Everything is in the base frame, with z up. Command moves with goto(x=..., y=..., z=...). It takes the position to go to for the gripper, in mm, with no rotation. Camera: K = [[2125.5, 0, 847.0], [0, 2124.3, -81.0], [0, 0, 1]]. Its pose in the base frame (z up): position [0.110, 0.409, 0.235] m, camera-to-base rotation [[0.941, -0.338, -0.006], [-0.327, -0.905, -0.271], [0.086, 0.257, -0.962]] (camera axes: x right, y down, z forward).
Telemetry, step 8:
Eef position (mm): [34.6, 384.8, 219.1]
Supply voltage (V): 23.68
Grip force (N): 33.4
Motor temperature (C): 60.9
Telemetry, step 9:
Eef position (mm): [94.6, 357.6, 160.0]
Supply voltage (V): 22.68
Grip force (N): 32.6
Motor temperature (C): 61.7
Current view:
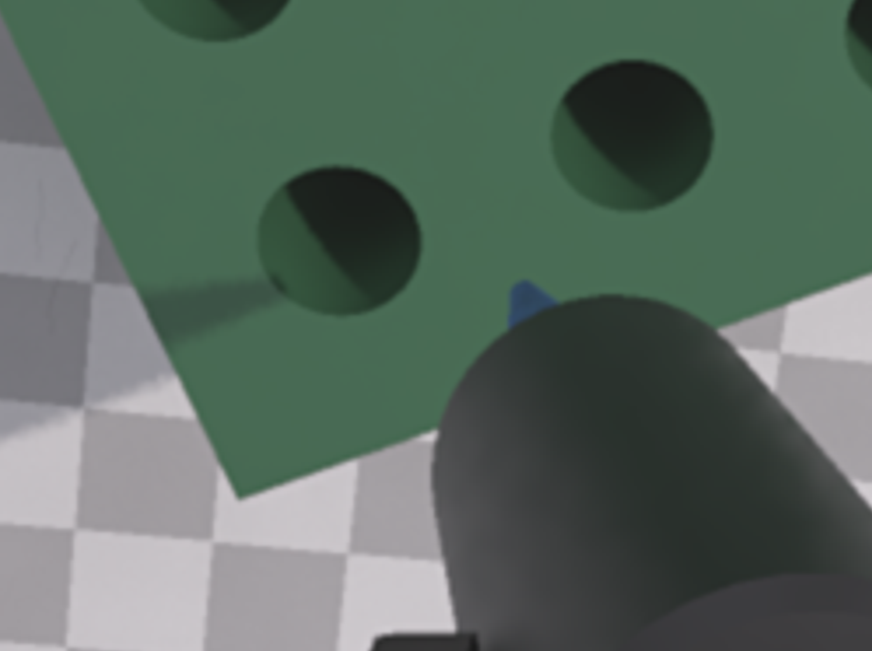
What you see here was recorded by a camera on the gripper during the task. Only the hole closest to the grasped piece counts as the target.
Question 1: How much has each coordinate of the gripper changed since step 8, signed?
[60.0, -27.2, -59.1]

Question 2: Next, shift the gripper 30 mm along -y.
goto(x=94.6, y=327.6, z=160.0)
